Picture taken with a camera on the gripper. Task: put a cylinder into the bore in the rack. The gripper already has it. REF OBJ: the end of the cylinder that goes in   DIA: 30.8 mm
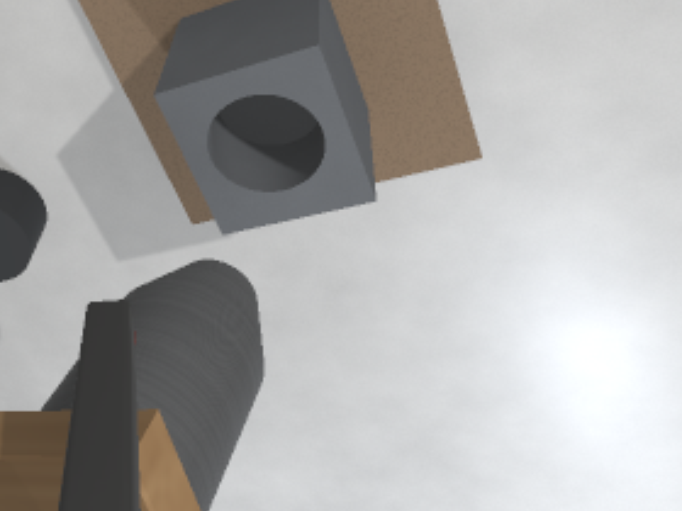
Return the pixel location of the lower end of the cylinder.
(216, 295)
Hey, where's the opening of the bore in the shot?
(265, 145)
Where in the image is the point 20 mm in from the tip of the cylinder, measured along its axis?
(182, 354)
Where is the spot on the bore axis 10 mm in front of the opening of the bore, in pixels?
(262, 165)
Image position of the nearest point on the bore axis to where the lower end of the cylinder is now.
(245, 325)
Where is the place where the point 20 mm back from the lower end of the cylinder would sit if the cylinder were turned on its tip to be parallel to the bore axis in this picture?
(204, 370)
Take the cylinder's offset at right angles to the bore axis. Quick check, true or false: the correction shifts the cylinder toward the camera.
False
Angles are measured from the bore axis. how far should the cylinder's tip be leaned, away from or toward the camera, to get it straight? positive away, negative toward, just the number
-7°
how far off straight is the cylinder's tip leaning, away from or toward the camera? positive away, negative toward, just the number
+7°
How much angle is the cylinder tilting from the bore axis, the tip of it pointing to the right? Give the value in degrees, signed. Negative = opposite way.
+13
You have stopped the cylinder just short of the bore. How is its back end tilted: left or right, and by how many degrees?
Left, 13°
